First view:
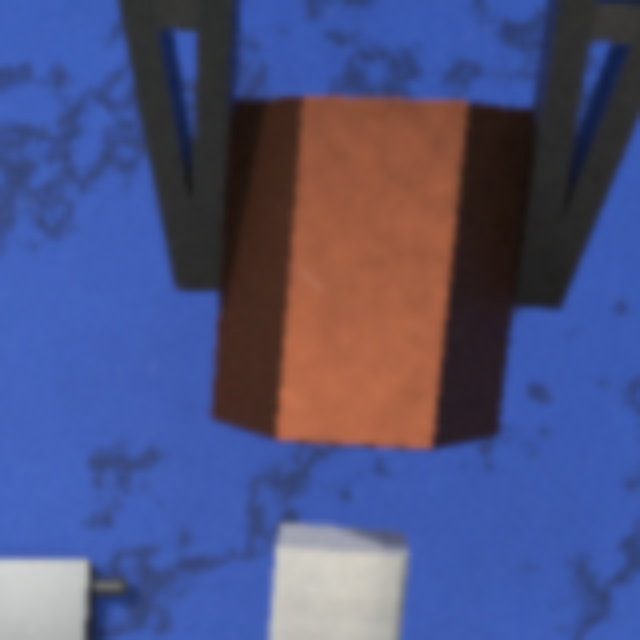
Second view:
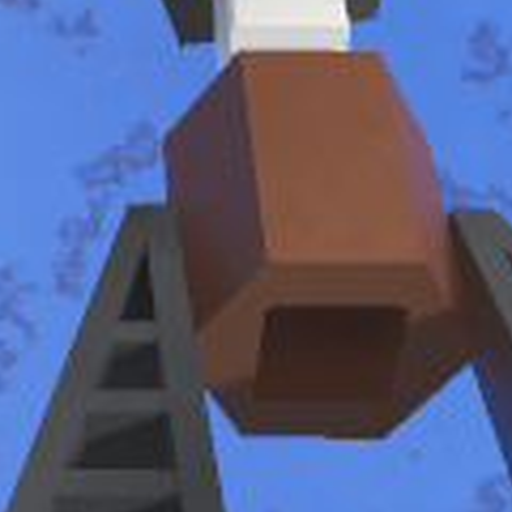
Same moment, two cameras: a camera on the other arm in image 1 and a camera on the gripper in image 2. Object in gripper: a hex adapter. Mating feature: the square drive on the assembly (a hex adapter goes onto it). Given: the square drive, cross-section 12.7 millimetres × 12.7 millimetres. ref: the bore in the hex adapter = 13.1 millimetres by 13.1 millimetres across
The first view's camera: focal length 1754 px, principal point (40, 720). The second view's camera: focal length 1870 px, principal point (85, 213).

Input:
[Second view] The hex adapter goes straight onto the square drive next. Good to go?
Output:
Yes. It's lined up and straight, so push it straight on.
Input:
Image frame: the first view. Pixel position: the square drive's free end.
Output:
(342, 539)
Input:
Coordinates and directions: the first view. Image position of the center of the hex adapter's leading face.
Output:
(352, 429)
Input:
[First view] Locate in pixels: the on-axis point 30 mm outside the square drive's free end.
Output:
(371, 227)
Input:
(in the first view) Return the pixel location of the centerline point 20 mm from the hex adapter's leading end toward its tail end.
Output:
(371, 217)
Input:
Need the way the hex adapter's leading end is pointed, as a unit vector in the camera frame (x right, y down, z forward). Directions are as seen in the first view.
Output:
[-0.04, 0.95, 0.30]
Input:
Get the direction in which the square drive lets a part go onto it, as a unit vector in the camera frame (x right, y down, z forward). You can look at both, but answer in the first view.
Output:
[-0.04, 0.95, 0.30]
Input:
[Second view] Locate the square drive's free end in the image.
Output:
(285, 72)
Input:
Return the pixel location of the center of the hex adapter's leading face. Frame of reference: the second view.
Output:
(295, 139)
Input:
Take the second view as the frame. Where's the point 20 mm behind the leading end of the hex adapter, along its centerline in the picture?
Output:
(317, 276)
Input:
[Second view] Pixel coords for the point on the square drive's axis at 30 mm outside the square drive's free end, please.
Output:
(315, 269)
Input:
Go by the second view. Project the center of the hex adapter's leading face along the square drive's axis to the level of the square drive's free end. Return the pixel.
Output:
(285, 72)
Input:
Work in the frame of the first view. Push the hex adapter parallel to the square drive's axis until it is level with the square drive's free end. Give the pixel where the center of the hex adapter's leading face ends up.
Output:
(342, 539)
